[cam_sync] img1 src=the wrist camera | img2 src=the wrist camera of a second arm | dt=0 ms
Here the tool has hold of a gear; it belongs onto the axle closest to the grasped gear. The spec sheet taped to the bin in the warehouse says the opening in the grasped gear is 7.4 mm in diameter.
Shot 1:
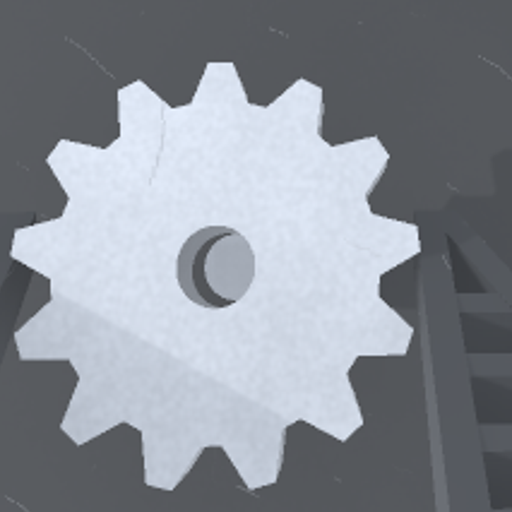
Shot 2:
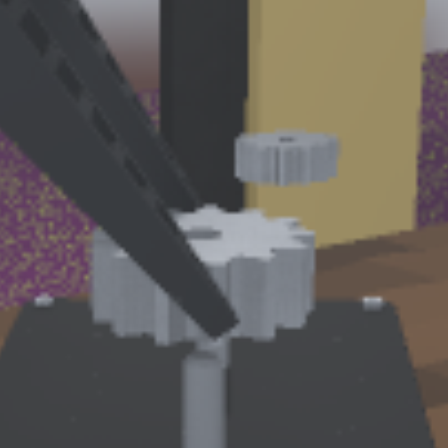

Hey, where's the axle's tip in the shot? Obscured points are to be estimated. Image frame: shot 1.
(235, 266)
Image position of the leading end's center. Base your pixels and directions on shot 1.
(227, 270)
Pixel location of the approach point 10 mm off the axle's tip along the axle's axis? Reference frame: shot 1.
(226, 263)
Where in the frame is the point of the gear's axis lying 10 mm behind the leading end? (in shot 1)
(219, 267)
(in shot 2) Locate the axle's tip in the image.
(204, 355)
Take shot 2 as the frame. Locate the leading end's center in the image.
(200, 310)
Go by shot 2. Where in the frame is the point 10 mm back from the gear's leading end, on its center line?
(200, 256)
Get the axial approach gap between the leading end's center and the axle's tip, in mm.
8.3
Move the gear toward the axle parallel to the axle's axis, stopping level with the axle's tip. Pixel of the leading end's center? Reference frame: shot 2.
(200, 355)
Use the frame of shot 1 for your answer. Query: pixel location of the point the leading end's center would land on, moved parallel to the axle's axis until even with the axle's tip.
(235, 272)
